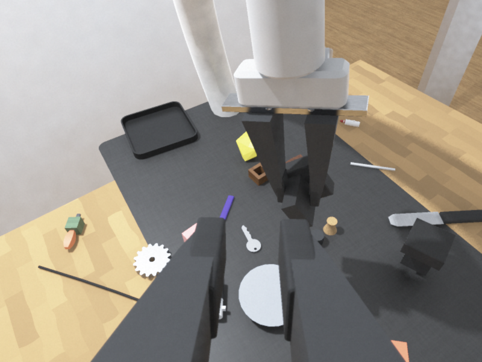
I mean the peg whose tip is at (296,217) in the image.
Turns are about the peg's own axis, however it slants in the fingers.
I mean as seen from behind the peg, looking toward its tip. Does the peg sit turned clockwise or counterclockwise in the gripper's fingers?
clockwise
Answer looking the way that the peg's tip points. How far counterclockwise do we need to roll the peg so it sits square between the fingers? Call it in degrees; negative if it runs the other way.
28
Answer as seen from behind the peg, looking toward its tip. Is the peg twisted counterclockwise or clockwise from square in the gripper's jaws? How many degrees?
clockwise, 28°
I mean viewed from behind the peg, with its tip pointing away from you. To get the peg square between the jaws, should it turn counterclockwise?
yes
